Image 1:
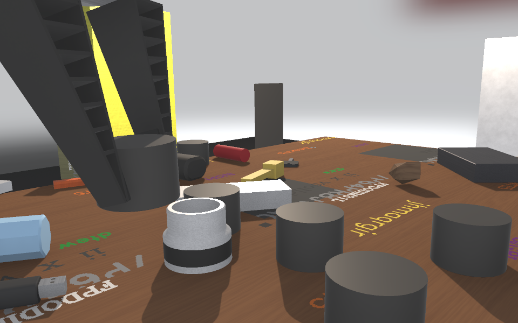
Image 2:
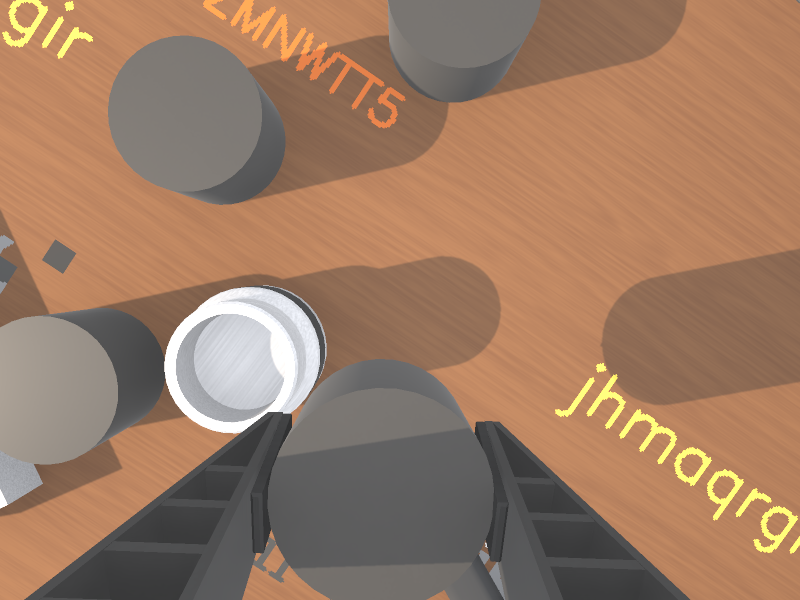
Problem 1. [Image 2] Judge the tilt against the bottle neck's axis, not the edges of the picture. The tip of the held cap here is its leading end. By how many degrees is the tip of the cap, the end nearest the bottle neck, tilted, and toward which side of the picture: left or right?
2° to the left
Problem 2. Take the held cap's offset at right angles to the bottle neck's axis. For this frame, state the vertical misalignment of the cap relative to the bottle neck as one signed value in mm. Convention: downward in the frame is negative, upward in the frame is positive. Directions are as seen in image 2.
-15 mm
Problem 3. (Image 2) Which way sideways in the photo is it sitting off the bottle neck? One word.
right
